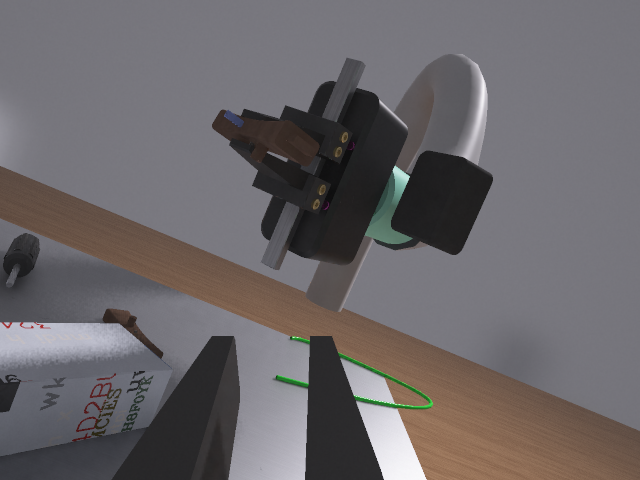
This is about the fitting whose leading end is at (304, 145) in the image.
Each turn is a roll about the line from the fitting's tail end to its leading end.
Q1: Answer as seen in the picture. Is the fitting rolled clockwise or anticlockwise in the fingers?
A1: Clockwise
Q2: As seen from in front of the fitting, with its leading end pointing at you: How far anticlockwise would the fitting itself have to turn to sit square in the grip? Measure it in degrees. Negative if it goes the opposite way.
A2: 10
